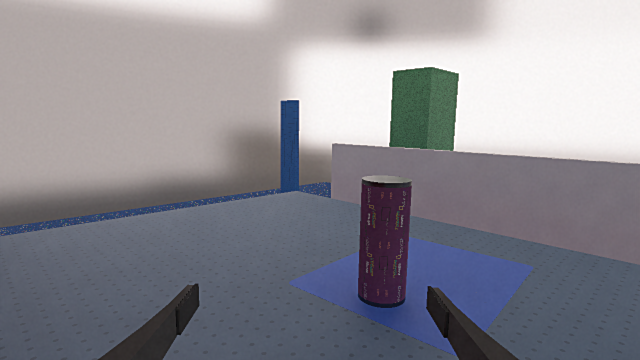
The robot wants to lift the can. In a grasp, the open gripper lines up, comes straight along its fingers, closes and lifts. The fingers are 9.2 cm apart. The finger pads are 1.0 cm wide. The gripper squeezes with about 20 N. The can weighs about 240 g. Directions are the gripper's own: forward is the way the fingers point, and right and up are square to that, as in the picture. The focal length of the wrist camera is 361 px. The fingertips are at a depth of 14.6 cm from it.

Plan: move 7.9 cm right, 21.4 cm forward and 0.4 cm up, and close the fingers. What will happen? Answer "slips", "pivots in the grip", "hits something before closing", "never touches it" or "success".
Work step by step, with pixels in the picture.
Open fingertips: [347, 191] and [440, 192]
Their height above the table: 12.6 cm
Way in: clear.
Between the pads: nothing. They close 0.4 cm short of it.
Answer: never touches it

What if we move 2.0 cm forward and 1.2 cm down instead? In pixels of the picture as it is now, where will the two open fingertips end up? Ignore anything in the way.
[214, 298] and [411, 301]

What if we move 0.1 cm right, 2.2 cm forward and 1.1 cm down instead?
[217, 294] and [413, 296]

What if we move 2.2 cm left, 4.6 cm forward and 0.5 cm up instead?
[185, 244] and [359, 246]

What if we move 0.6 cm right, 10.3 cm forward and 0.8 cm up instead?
[255, 212] and [390, 214]
